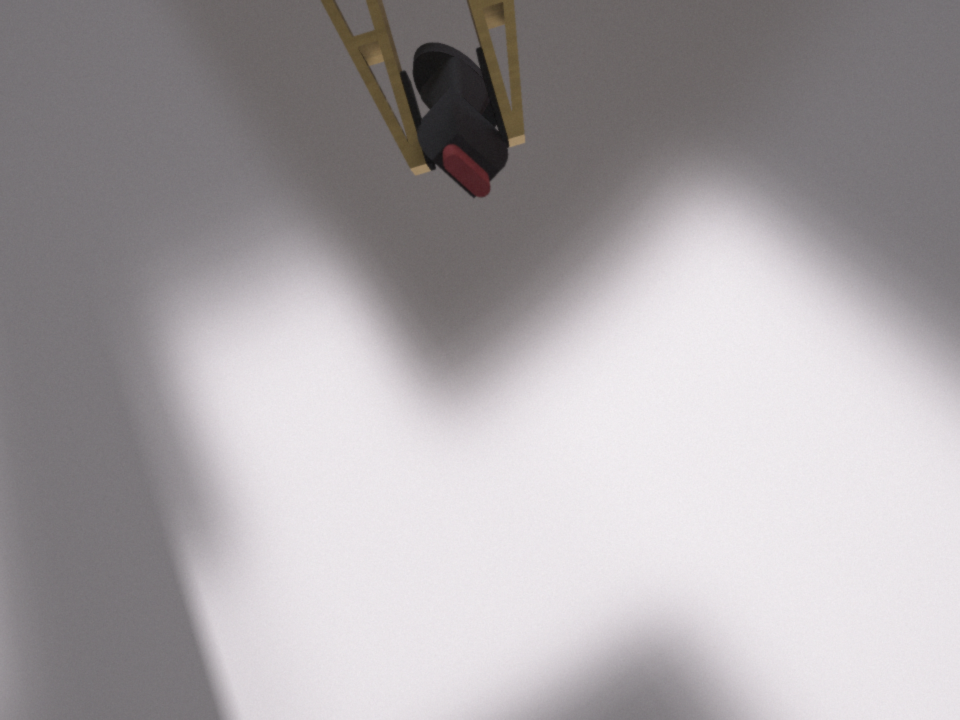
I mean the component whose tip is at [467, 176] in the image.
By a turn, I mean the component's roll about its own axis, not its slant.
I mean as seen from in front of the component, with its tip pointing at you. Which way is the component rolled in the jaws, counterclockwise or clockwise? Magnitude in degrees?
counterclockwise, 30.8°

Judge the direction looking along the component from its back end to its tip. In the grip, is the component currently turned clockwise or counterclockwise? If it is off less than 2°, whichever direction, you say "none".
clockwise
